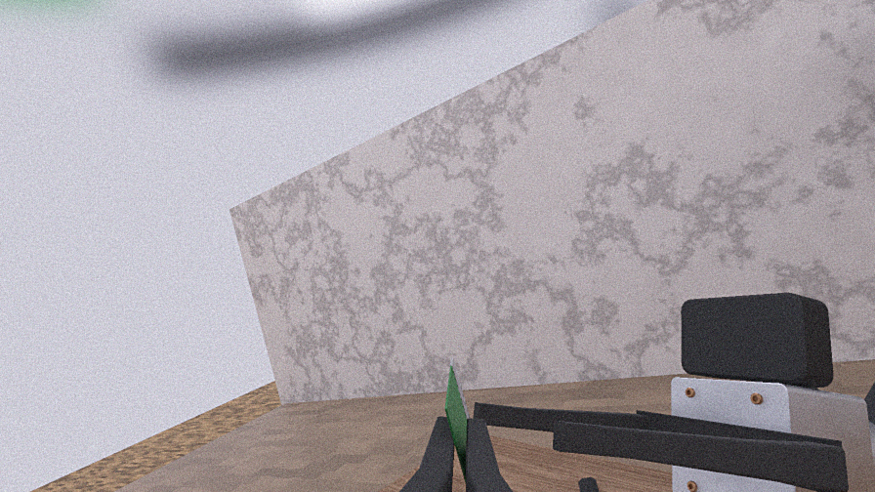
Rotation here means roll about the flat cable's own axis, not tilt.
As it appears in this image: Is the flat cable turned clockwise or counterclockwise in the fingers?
Counterclockwise
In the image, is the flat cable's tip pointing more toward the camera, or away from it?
Away
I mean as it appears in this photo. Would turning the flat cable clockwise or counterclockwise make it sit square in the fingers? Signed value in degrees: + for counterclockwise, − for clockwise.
-17
